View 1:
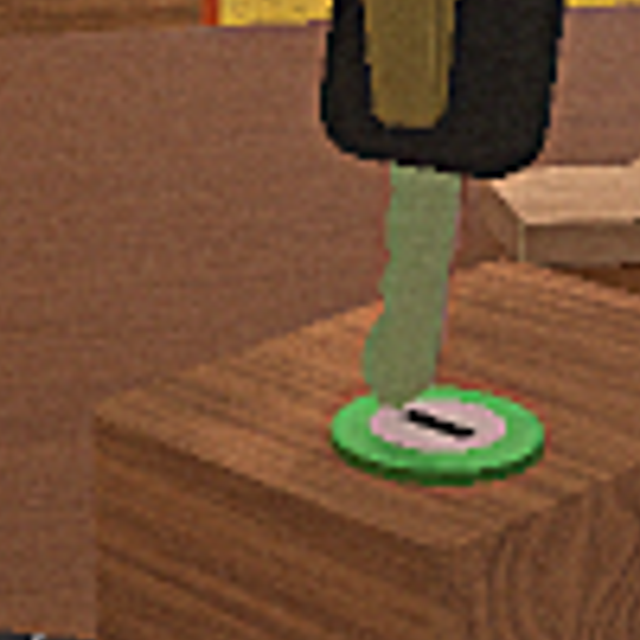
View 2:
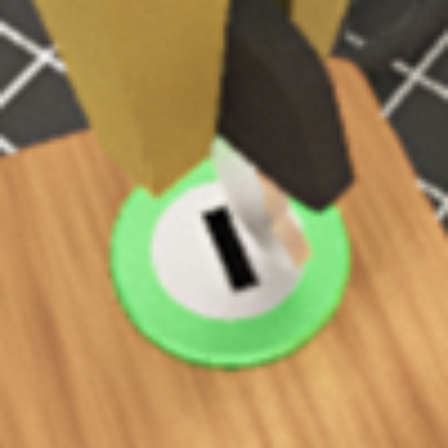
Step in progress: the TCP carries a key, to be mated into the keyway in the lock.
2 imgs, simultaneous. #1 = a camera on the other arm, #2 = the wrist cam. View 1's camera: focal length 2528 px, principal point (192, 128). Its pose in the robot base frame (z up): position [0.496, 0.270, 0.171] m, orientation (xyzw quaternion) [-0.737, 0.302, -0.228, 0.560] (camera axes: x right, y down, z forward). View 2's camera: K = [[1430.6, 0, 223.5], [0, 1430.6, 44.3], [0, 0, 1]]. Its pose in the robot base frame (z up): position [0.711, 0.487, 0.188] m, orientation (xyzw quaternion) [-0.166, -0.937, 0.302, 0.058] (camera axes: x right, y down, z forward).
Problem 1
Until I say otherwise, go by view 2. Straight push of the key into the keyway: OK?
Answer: No. Tilt the key's top 10° to the right and 6° away from the viewer, pivoting on its leading end. Twist it 23° clockwise, as seen from its top. Move the key 5 mm to the left and 1 mm away from the viewer. Then push it straight in.
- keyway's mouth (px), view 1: (437, 424)
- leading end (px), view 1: (392, 405)
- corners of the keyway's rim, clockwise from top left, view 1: (396, 416), (413, 409), (479, 433), (462, 440)
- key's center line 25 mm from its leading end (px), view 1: (424, 170)
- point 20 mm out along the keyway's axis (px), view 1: (442, 244)
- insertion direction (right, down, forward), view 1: [0.00, 0.96, 0.27]
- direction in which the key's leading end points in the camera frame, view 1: [-0.13, 0.99, 0.11]
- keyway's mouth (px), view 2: (229, 248)
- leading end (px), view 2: (280, 251)
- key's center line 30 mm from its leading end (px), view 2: (223, 96)
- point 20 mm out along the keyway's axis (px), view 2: (232, 133)
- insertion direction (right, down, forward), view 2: [-0.01, 0.59, 0.81]
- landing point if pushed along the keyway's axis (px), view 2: (279, 263)
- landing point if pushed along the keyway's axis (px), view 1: (392, 426)

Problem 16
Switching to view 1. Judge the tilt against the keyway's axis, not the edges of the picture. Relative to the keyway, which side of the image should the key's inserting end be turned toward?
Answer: Right

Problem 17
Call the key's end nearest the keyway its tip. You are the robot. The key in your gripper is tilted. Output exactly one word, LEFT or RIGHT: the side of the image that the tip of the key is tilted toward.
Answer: LEFT
